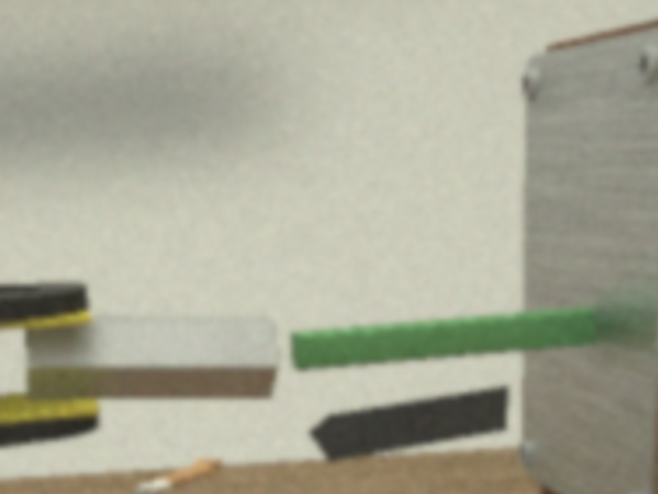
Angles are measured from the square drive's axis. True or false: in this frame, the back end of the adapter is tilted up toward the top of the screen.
True
